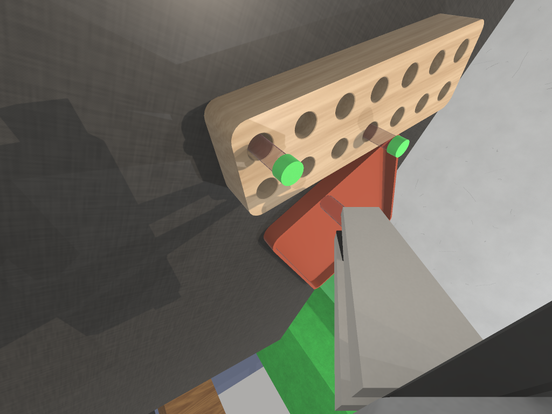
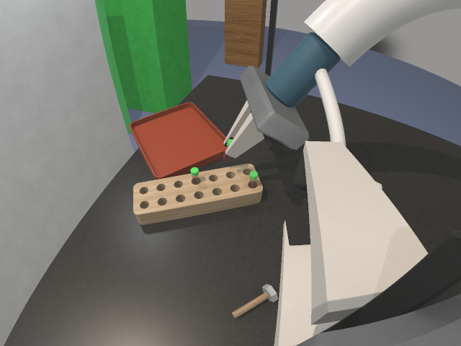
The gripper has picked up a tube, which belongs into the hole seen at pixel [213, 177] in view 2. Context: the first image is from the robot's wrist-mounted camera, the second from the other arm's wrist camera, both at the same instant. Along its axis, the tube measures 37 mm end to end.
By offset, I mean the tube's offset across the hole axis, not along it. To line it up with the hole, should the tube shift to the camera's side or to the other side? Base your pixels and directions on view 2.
the camera's side
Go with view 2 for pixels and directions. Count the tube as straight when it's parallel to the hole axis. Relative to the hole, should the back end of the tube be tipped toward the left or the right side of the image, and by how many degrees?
Toward the left side, 10 degrees
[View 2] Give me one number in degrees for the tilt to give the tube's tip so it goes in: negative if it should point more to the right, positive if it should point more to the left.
-10°
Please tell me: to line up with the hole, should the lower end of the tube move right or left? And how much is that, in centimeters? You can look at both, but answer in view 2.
Left, 1.8 cm
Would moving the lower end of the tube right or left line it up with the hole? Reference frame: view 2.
Left
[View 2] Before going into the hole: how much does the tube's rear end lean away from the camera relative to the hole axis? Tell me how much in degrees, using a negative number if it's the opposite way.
-9
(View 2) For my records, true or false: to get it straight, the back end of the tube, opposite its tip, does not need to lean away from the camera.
False
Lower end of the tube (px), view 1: (325, 201)
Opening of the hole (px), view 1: (340, 149)
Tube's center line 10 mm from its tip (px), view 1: (337, 211)
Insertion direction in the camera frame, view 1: [-0.57, -0.59, 0.58]
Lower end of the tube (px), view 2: (226, 159)
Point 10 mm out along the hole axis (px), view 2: (213, 172)
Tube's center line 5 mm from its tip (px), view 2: (226, 157)
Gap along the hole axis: 1.3 cm
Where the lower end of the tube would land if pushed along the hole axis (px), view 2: (226, 166)
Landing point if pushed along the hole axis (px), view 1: (309, 187)
